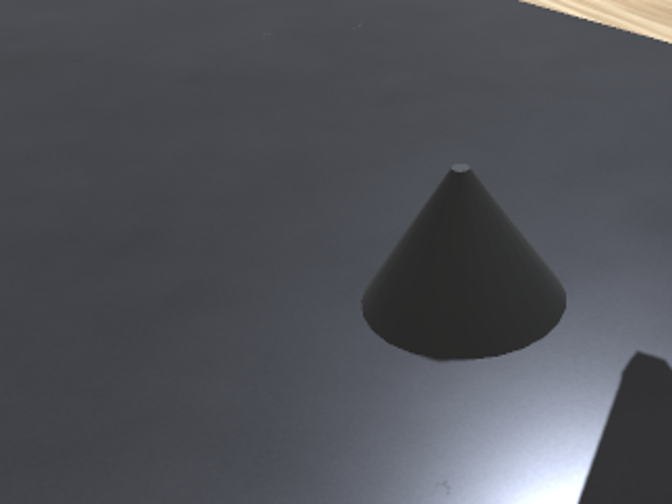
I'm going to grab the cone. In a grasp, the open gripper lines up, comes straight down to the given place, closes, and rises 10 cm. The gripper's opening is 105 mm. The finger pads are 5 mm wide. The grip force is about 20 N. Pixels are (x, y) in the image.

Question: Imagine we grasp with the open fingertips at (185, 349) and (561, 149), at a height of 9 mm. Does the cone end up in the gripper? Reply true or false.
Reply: false
